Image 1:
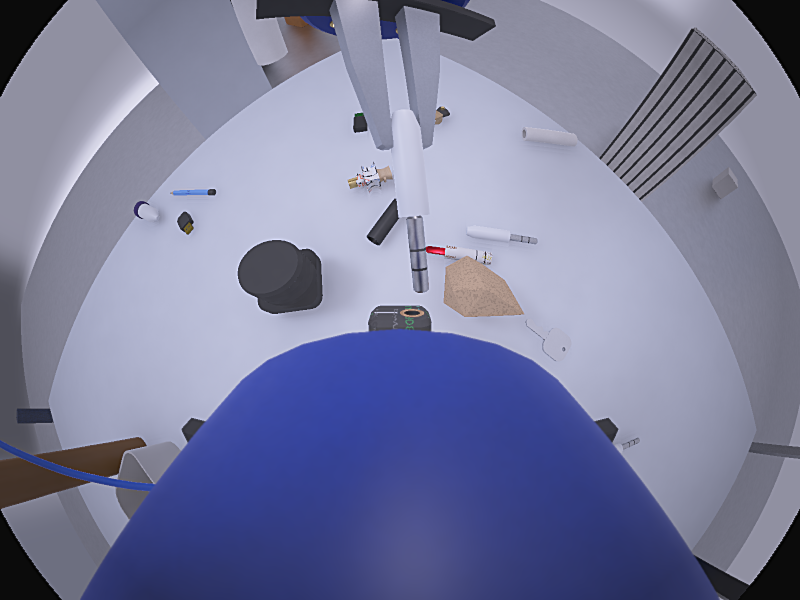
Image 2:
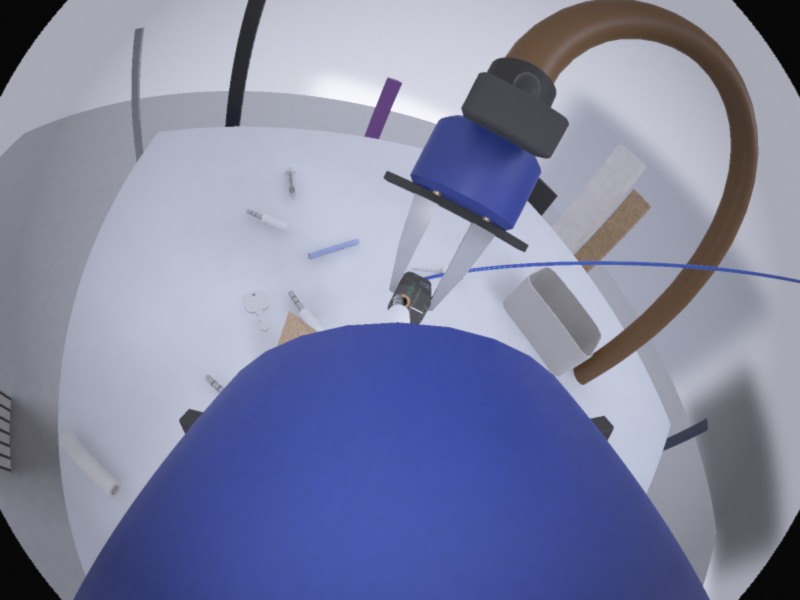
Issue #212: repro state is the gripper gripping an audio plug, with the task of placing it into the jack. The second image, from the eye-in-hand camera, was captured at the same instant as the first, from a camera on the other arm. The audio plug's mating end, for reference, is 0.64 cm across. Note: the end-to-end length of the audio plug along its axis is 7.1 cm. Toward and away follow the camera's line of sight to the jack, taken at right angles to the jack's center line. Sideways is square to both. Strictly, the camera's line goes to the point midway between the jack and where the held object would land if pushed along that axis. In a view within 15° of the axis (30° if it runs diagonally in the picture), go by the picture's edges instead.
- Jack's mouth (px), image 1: (412, 312)
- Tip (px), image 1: (421, 291)
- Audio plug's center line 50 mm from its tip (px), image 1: (408, 163)
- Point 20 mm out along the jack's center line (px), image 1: (412, 265)
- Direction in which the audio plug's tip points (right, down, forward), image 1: [0.11, 0.94, 0.33]
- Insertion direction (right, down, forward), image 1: [0.00, 0.96, 0.29]
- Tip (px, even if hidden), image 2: (398, 299)
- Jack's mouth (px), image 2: (402, 301)
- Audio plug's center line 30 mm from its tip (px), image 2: (398, 315)
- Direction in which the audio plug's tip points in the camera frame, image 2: [0.00, -0.30, 0.95]
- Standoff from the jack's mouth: 10.4 mm
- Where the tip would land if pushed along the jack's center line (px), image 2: (400, 294)
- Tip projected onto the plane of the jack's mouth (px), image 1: (420, 315)

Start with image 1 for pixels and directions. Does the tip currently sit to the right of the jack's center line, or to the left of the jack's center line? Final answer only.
Right

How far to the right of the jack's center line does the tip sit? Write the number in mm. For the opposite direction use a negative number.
3.7

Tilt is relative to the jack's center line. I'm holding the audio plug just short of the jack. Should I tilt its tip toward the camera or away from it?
Toward the camera.

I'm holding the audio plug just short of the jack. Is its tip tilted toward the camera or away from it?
Away from the camera.

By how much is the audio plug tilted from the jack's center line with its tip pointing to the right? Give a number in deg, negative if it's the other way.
6

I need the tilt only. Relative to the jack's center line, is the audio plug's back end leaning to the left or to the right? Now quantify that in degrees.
Left, 6°

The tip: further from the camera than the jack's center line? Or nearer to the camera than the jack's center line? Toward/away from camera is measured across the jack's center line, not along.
Nearer

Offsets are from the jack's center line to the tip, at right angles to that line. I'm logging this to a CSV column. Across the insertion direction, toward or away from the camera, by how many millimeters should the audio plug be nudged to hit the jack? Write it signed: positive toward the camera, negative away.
-3.4

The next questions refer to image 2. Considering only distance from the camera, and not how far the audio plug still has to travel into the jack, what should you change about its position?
Move it farther from the camera

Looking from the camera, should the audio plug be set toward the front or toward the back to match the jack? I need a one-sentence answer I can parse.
It should be set toward the back.
